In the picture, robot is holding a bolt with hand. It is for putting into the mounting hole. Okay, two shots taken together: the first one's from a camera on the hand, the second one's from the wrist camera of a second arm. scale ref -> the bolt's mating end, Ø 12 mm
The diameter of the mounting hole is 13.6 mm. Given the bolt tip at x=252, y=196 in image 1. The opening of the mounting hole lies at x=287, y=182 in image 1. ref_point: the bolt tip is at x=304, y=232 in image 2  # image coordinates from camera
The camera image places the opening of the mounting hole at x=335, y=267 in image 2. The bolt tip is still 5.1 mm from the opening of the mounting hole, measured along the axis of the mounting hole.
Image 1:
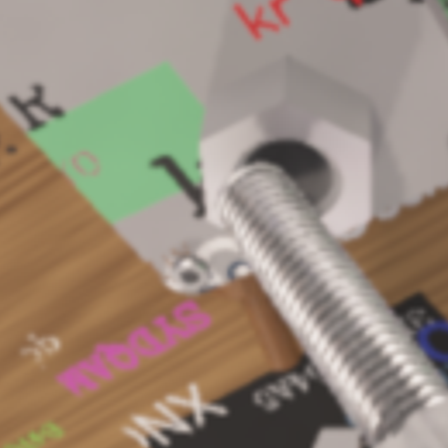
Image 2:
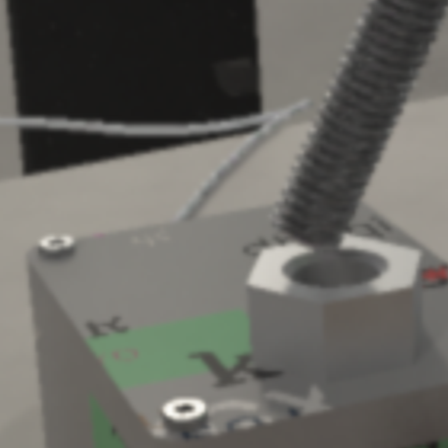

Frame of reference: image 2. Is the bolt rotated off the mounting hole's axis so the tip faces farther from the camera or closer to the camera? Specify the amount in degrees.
farther, 3.4°
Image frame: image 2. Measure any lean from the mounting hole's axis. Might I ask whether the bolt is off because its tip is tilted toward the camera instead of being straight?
No
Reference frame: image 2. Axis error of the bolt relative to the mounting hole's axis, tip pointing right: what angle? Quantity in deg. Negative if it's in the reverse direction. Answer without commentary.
-25.4
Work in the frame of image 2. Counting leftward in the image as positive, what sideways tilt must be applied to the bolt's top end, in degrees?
25.4°
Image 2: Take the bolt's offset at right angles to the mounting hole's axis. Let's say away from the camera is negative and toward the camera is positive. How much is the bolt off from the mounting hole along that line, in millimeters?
-1.9 mm
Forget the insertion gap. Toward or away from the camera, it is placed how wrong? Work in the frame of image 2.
Too far away from the camera
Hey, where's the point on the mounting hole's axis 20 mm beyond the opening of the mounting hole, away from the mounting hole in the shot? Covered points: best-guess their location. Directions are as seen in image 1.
x=281, y=268
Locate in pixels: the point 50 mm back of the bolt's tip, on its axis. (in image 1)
x=412, y=420
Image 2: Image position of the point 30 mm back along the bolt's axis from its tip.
x=383, y=59
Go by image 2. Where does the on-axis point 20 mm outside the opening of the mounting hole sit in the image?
x=329, y=141
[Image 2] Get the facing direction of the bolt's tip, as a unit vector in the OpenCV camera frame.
[-0.39, 0.86, 0.32]
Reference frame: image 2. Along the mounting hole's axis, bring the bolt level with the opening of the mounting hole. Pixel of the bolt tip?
x=305, y=264
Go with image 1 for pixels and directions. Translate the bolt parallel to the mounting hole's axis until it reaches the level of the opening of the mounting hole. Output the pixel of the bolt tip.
x=255, y=176
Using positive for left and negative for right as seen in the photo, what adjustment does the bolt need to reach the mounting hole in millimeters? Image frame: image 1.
-4.8 mm
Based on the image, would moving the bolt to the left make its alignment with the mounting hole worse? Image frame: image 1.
Yes
